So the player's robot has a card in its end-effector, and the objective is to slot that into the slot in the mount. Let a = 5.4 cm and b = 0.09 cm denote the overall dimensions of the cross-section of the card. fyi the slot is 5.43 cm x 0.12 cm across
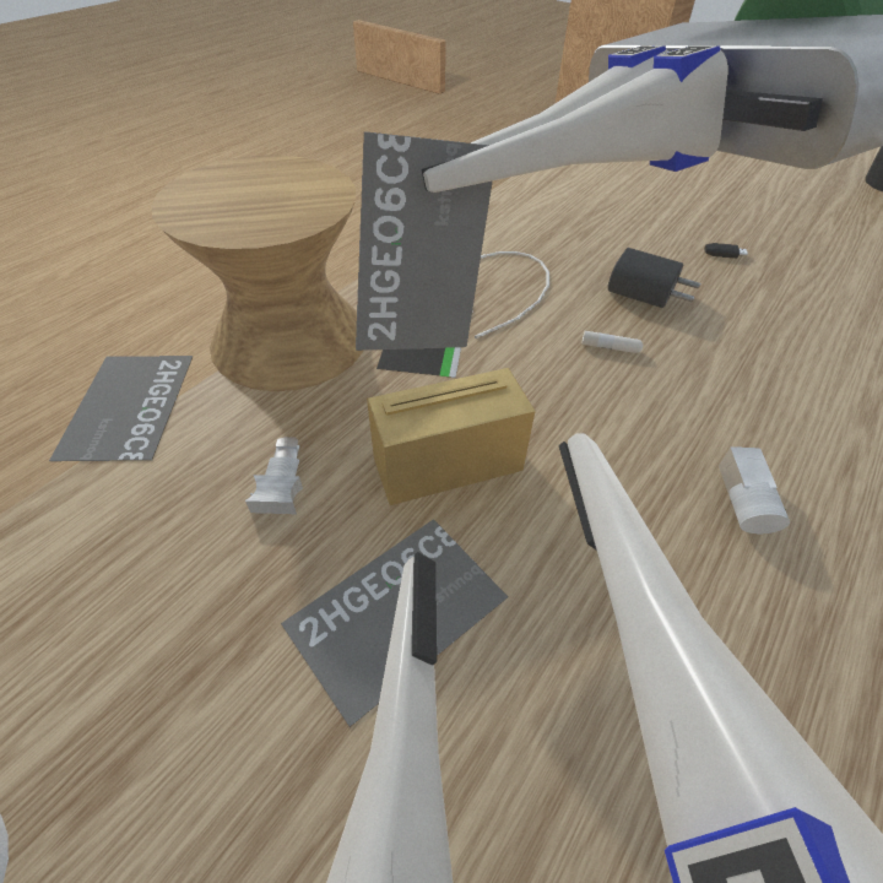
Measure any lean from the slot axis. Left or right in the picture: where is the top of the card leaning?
Right
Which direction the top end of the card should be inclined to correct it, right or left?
It should be inclined to the left.
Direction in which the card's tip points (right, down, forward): [-0.12, 0.83, 0.55]
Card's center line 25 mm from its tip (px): (418, 296)
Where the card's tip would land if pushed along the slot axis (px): (413, 381)
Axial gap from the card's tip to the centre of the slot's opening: 20.9 mm
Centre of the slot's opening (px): (445, 392)
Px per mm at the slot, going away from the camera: 1.4
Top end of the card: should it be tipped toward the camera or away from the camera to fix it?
toward
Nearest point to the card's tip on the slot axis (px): (446, 359)
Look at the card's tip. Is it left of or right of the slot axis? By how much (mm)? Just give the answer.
15.5 mm left
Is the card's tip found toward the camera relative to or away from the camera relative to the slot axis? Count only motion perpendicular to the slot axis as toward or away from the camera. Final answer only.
Away
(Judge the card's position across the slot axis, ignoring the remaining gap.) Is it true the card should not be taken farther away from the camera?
Yes
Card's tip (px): (413, 348)
